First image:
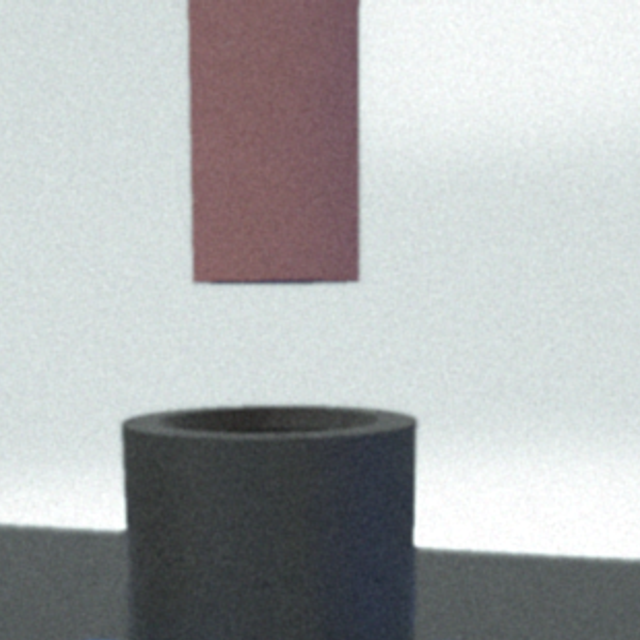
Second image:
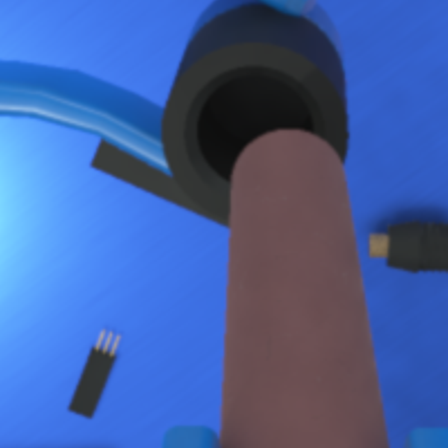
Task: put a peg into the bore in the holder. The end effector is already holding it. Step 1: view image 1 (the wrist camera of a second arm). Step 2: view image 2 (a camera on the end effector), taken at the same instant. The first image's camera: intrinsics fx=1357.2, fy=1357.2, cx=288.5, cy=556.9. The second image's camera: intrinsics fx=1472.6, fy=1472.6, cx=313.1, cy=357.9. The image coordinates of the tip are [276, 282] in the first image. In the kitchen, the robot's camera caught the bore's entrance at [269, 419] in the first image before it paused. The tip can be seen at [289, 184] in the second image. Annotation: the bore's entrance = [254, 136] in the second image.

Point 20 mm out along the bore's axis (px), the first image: [265, 152]
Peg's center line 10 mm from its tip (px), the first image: [275, 153]
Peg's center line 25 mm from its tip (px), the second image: [293, 268]
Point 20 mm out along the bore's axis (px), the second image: [247, 188]
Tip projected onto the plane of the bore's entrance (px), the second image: [290, 158]
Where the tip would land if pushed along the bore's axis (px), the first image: [277, 412]
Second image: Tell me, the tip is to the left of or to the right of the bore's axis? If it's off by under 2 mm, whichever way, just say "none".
Right
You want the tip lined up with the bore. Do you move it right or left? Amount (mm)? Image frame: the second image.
4.6 mm left
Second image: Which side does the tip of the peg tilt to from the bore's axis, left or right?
Left
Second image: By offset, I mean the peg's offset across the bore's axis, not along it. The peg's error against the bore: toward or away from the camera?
Away
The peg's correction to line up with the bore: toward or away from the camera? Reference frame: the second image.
Toward
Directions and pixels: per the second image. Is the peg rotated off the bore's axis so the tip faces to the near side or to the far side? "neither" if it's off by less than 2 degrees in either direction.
neither
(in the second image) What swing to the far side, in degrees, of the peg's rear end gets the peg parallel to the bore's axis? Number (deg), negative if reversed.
-1
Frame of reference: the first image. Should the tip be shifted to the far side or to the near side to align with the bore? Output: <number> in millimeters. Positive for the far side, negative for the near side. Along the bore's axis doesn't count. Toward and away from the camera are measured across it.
-5.1
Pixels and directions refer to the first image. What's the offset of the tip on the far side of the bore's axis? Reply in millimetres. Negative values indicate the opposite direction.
5.1
